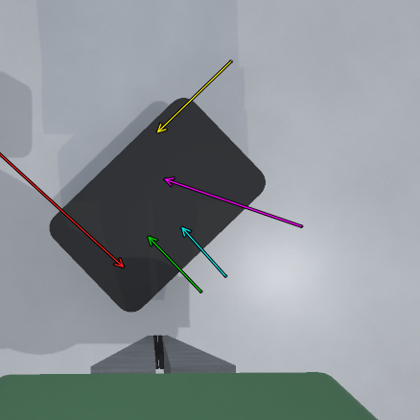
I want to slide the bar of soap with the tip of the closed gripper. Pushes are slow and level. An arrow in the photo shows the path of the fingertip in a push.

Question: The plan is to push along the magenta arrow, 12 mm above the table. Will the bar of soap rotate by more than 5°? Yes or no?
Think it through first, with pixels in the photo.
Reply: The push goes from (301, 226) to (165, 179).
In the photo, it goes mostly left.
The center of mass is at (156, 205).
The push's line passes above the center of mass.
Pushing left, above the center of mass, turns it counterclockwise.
Answer: Yes
